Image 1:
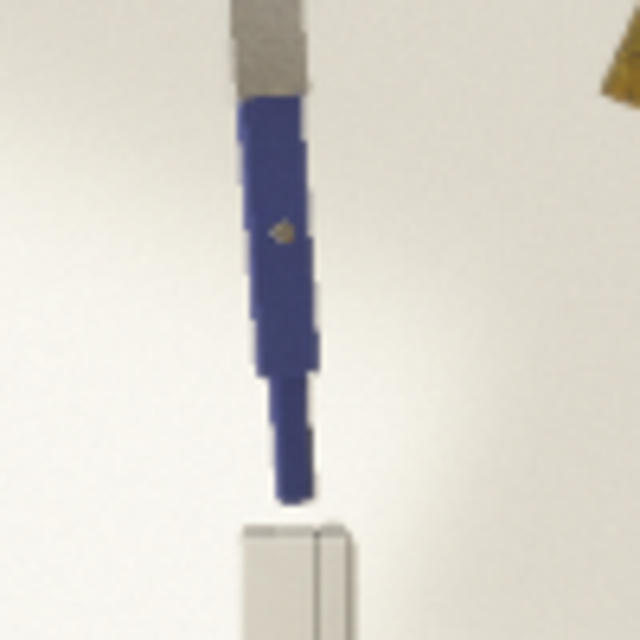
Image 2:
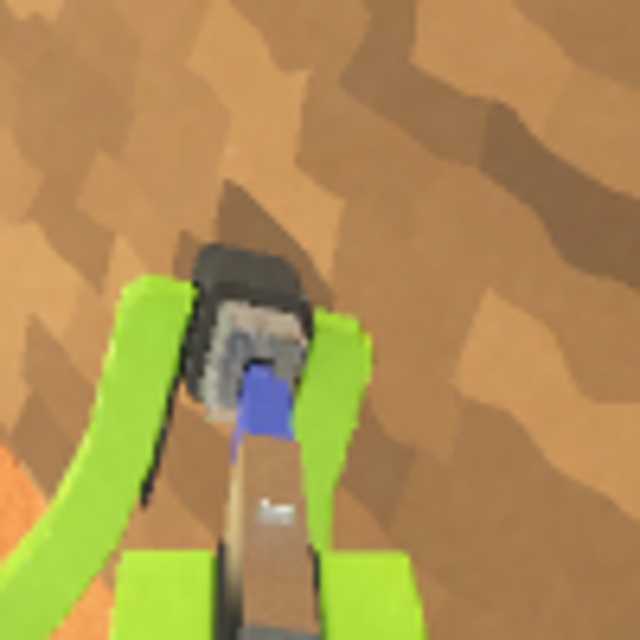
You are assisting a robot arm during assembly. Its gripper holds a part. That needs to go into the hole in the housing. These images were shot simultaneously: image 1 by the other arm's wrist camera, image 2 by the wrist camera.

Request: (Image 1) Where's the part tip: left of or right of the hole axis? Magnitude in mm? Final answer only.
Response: 0 mm
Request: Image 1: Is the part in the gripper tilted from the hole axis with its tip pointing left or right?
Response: Right
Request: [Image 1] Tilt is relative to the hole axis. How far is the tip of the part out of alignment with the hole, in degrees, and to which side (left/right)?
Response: 4 degrees, right
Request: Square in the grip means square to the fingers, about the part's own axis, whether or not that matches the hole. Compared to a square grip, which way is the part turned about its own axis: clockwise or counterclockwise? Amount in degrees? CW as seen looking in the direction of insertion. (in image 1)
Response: Can't tell exactly from this view: probably between 16° clockwise and 17° counterclockwise. I'd look again from closer, or from another side.
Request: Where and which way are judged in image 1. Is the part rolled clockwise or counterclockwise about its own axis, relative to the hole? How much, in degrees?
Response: Hard to tell from this view: somewhere between 9° clockwise and 25° counterclockwise. A closer look or another angle would help.
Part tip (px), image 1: (296, 501)
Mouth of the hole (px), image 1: (295, 530)
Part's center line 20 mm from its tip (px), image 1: (275, 198)
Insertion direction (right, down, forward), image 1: [0.01, 0.99, 0.14]
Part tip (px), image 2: (259, 388)
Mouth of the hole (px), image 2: (257, 382)
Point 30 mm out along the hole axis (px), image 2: (286, 493)
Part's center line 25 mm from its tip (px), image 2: (262, 475)
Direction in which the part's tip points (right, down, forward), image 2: [0.02, -0.27, 0.96]
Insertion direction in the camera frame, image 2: [-0.05, -0.28, 0.96]
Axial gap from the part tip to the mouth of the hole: 2 mm
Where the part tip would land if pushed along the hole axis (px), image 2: (257, 382)
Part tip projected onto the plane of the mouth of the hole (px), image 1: (296, 530)
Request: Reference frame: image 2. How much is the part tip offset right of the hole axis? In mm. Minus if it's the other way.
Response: 0
